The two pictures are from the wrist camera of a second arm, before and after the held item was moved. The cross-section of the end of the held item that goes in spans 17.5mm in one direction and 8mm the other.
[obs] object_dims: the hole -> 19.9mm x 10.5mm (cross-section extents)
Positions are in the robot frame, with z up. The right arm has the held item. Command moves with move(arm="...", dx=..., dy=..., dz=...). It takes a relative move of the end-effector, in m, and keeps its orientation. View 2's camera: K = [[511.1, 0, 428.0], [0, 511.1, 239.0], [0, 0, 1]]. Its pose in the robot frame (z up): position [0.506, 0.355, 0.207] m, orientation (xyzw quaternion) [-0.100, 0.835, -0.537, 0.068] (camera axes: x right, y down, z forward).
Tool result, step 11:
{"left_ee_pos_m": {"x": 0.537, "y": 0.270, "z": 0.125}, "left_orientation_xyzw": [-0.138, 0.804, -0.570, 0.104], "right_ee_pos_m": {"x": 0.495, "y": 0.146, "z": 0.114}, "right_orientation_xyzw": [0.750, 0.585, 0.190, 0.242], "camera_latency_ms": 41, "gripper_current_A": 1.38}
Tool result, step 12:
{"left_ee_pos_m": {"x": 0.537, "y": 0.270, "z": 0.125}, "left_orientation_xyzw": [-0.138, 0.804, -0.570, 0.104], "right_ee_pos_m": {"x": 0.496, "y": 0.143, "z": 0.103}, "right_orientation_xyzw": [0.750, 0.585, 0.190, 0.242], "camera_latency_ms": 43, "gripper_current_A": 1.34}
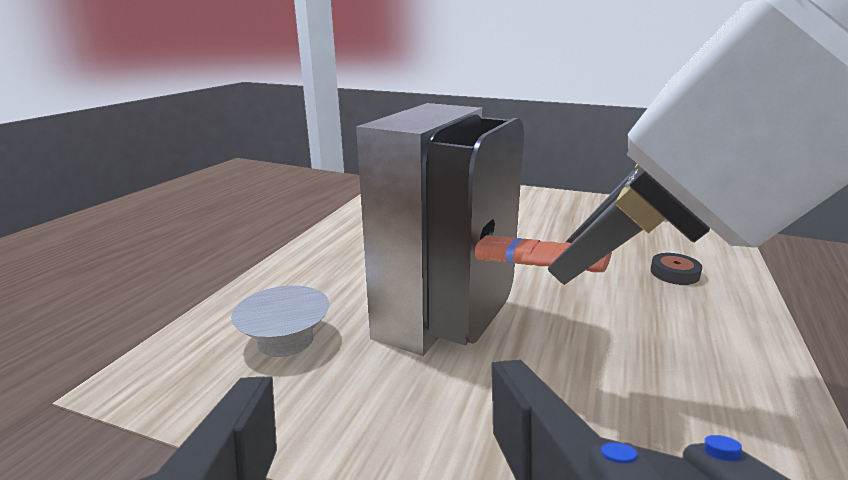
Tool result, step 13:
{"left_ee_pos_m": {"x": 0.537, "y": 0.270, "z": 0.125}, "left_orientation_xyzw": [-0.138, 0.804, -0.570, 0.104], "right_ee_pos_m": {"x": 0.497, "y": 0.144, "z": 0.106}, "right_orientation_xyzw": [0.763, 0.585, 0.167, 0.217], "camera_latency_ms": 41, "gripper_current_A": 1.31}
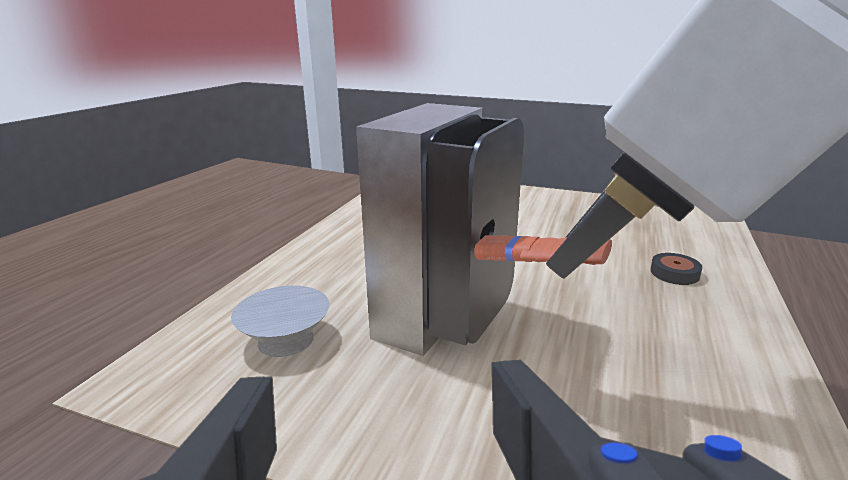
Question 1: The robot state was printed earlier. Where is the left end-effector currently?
{"x": 0.537, "y": 0.270, "z": 0.125}

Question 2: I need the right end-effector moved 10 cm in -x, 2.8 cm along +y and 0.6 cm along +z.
move(arm="right", dx=-0.100, dy=0.028, dz=0.006)
